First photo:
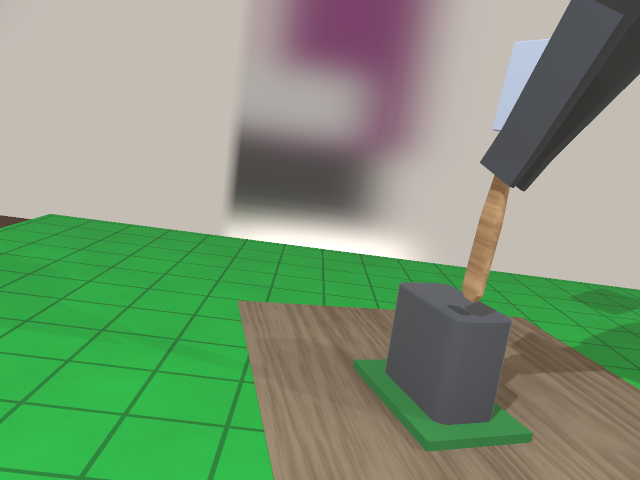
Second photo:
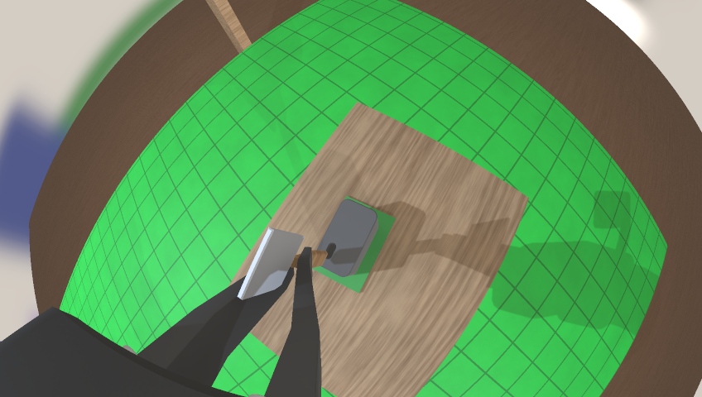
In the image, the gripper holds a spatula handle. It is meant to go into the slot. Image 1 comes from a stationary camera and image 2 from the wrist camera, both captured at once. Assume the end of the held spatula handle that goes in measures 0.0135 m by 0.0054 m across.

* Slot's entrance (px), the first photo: [458, 310]
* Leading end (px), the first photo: [470, 299]
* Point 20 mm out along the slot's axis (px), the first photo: [466, 271]
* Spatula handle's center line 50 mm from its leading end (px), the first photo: [497, 196]
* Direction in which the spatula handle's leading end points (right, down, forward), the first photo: [-0.19, 0.96, 0.23]
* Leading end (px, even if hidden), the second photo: [323, 258]
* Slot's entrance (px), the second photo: [329, 250]
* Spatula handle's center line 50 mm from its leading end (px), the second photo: [305, 260]
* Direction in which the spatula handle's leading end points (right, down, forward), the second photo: [0.11, 0.21, 0.97]
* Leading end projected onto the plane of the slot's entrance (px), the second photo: [325, 258]
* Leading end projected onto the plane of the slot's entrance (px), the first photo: [466, 315]
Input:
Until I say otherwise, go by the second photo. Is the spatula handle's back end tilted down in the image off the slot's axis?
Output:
Yes
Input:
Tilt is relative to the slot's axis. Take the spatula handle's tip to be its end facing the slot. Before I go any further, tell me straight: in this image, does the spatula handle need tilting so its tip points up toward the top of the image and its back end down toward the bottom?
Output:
No
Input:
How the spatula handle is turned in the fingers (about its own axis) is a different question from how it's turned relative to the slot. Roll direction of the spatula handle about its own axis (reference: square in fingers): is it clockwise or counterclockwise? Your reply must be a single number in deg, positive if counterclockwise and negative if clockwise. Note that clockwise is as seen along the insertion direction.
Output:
-23.6
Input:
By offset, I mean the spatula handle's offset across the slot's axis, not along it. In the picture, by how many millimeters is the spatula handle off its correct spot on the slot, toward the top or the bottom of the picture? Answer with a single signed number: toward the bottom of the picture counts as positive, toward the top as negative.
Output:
+7 mm
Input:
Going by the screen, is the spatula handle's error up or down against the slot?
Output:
The error is down on the screen.
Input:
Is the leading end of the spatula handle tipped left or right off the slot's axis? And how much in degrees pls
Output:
Left, 0.8°
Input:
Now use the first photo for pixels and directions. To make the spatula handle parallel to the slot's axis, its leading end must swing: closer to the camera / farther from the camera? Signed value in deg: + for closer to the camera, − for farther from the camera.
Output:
1.1
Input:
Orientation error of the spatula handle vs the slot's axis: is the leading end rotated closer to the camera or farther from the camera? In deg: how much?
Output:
Farther, 1.1°
